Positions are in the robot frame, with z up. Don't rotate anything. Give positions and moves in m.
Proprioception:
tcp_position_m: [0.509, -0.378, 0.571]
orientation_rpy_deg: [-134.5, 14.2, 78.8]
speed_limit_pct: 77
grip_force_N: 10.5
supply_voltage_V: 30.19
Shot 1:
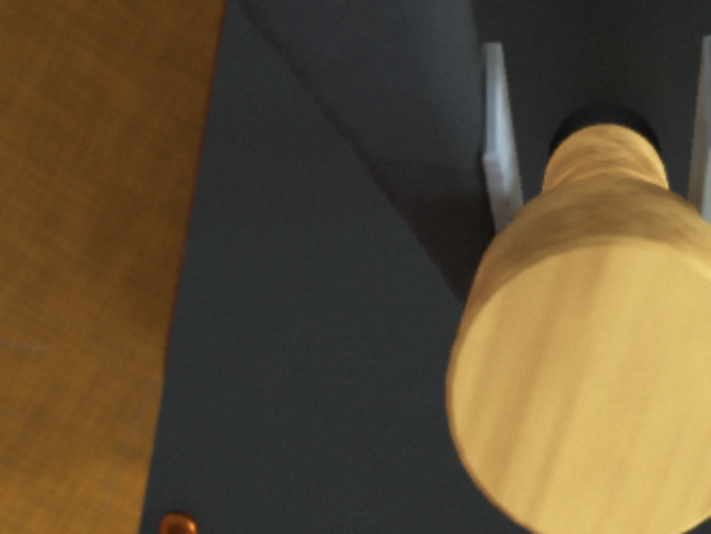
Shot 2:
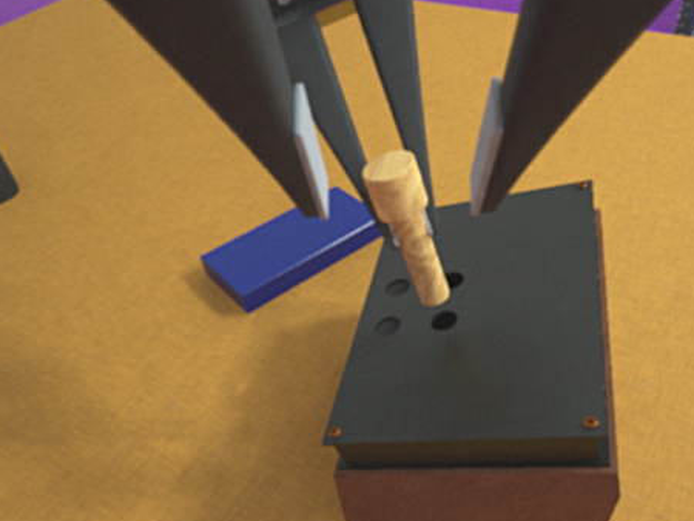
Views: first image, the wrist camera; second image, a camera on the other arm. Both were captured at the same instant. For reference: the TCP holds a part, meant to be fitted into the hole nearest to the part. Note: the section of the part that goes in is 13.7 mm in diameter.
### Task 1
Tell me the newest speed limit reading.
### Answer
77%
